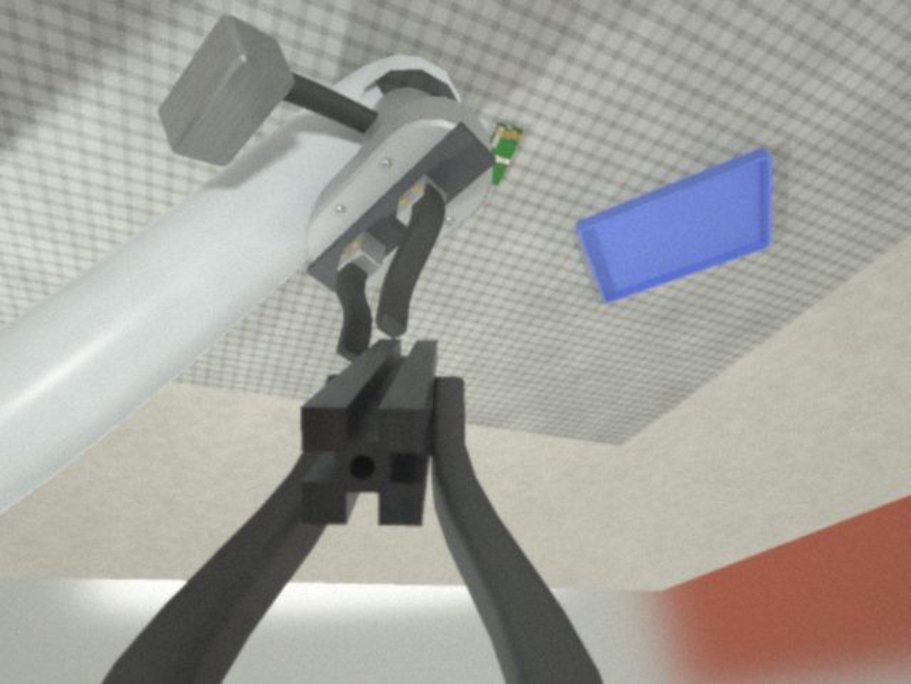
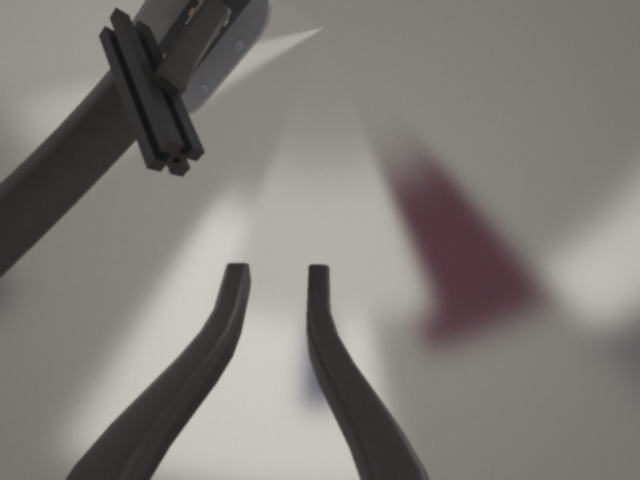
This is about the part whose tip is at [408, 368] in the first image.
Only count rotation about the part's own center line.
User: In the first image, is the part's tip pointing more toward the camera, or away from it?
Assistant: away
